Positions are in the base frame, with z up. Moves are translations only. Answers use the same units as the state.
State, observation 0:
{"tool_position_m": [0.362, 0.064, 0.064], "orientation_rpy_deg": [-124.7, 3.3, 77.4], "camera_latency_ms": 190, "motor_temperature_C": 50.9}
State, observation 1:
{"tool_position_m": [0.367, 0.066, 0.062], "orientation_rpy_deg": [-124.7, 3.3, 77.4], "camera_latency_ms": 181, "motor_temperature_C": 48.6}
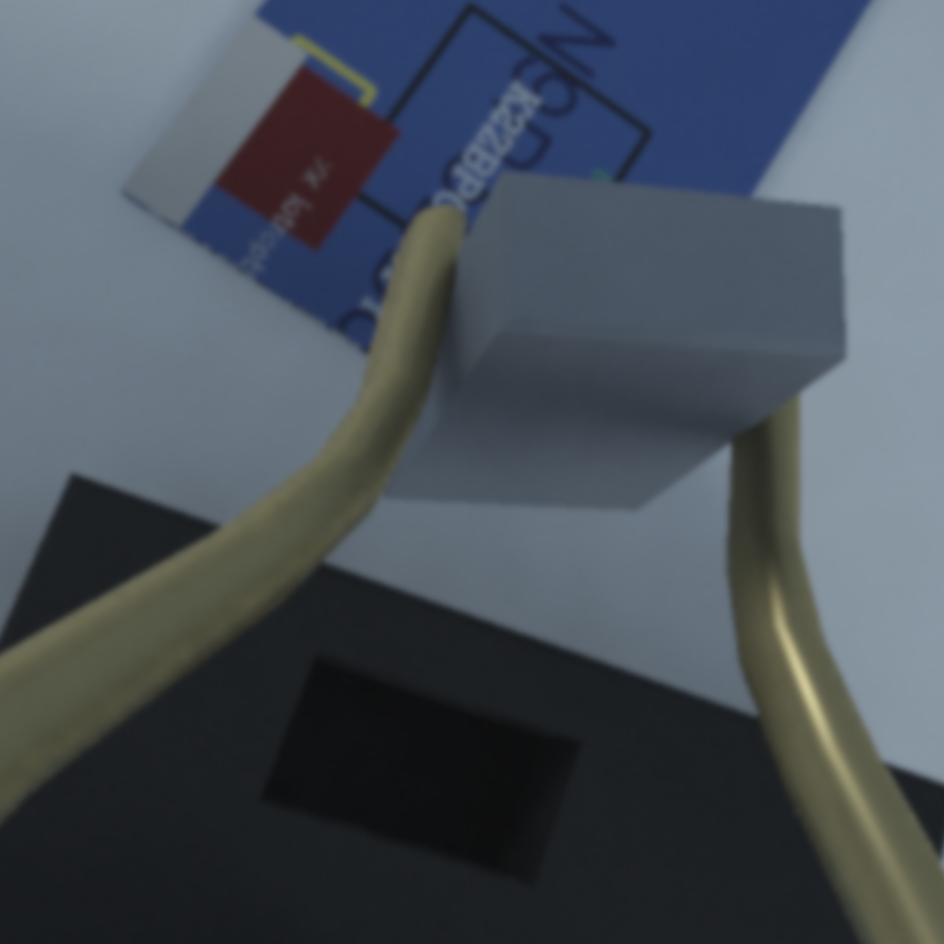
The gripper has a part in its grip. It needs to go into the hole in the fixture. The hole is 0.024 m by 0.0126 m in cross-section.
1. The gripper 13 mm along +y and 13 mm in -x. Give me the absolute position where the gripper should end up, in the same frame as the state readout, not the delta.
[0.354, 0.079, 0.062]
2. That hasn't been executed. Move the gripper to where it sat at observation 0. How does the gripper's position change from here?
[-0.005, -0.002, 0.002]
